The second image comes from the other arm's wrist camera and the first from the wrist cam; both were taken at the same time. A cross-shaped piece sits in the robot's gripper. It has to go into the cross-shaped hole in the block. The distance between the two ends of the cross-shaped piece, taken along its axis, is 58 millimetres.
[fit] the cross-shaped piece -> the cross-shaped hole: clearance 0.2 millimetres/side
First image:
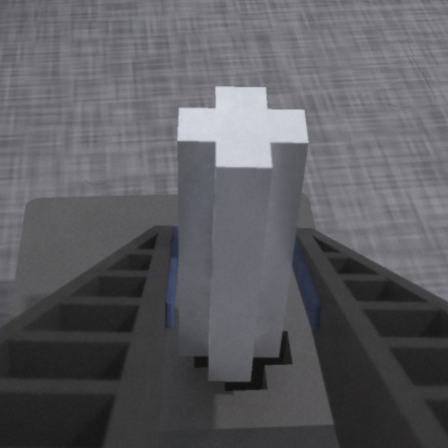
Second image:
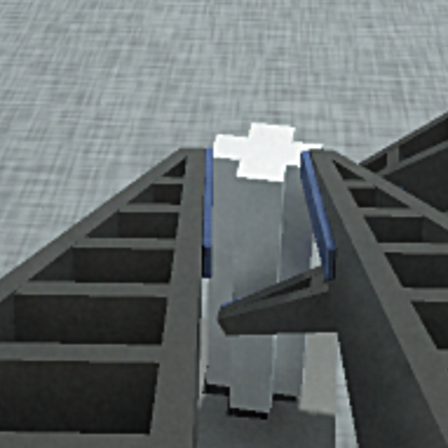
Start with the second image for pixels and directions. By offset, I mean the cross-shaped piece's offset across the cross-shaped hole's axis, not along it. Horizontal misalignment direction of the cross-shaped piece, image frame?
right
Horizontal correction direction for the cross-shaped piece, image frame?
left
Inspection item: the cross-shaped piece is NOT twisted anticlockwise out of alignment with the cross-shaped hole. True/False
True
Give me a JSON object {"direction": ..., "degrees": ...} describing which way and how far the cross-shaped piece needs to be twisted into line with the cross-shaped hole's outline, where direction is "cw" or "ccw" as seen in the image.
{"direction": "ccw", "degrees": 4}
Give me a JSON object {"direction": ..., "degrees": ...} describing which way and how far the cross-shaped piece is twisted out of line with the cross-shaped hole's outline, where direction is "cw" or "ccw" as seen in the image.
{"direction": "cw", "degrees": 4}
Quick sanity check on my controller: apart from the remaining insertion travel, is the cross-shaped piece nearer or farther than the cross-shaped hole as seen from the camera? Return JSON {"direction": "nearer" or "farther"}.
{"direction": "nearer"}
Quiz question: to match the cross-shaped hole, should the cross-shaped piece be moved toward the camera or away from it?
Away from it
